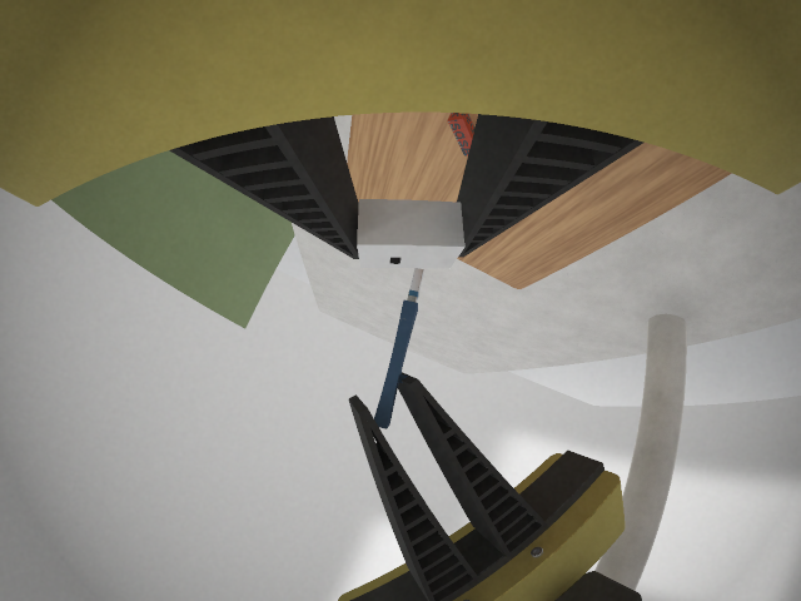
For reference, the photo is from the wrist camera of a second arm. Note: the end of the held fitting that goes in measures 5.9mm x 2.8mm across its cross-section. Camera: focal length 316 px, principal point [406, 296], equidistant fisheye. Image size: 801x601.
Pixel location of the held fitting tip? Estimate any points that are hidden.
[419, 271]
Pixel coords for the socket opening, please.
[395, 260]
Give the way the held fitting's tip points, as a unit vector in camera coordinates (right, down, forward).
[0.24, -0.94, 0.26]
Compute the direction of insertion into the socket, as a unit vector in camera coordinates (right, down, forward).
[-0.02, -0.97, 0.23]
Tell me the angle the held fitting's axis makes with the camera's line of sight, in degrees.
70.0
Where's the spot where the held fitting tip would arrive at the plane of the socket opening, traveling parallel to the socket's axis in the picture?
[418, 255]
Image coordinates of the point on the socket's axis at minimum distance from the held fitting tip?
[395, 276]
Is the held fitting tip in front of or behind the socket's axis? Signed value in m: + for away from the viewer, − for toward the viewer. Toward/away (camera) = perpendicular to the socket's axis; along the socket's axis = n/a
-0.0049
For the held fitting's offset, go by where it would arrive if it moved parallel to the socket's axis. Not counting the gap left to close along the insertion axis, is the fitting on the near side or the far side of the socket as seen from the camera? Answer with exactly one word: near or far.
near
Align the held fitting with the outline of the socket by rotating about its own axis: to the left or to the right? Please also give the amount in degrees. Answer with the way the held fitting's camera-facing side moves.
Can't tell exactly from this view: somewhere between 19.0° left and 13.0° right. A closer look or another angle would help.
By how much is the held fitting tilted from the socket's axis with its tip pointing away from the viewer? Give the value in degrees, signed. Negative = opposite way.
+2.2
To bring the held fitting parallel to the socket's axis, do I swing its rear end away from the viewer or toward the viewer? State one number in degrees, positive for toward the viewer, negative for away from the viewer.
-2.2
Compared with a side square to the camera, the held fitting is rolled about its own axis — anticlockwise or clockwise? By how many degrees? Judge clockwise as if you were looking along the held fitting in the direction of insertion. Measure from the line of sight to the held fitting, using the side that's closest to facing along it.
Hard to tell from this view: probably between 5.0° clockwise and 27.0° anticlockwise. A closer look or another angle would help.
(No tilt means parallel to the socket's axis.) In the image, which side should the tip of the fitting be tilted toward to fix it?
Left
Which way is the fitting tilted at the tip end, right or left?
Right
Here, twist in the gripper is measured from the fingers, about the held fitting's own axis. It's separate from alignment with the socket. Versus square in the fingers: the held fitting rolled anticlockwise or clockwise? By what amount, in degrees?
Can't tell exactly from this view: somewhere between 10.0° anticlockwise and 42.0° anticlockwise. I'd look again from closer, or from another side.
